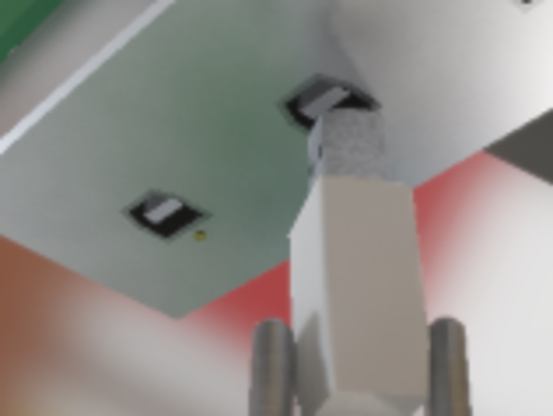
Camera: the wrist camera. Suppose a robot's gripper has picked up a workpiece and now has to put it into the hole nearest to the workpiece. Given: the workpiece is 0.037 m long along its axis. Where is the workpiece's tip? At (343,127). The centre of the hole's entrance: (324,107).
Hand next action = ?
Swing the workpiece's rear end 2° left and 3° towards the camera, pivoting on its leading end. Turn it 29° clockwise, as seen from its rear end. Move the workpiece 2.2 mm left and 2.6 mm towards the camera. Then push it straight in.
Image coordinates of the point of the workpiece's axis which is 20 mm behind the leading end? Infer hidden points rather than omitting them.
(353,269)
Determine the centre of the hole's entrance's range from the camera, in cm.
11.8 cm
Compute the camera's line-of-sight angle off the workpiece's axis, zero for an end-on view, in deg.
52
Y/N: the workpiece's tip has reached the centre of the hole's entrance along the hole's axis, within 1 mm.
Yes
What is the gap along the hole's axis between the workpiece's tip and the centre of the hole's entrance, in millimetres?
0.9
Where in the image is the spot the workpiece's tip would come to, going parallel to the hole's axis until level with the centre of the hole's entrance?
(342,121)
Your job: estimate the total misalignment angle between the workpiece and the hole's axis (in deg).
4
